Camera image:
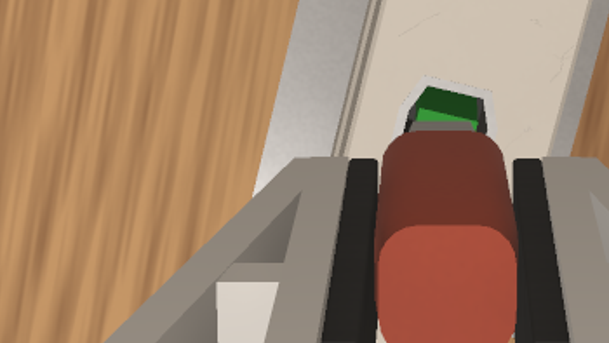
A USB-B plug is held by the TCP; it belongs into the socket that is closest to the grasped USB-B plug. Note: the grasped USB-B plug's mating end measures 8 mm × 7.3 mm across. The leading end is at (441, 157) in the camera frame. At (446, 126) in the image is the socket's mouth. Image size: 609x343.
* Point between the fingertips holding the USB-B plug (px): (445, 233)
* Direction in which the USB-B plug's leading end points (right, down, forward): [-0.01, -0.09, 1.00]
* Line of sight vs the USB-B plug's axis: 13.7°
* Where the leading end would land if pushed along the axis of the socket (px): (442, 112)
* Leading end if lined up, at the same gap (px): (446, 172)
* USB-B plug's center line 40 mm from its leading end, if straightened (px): (440, 334)
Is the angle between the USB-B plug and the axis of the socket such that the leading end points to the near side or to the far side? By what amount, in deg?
Far side, 5.7°
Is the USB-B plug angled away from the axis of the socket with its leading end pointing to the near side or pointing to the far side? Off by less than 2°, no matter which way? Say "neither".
Far side
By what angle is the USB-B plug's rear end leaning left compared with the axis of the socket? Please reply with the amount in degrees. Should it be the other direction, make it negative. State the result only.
-0.7
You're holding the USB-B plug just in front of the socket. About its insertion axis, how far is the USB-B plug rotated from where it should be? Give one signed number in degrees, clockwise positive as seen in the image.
-13.9°
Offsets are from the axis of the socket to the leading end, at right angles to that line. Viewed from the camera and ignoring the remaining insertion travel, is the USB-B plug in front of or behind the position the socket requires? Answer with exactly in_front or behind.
in_front
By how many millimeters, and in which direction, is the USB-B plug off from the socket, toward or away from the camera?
1.6 mm toward the camera
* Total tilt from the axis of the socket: 5.8°
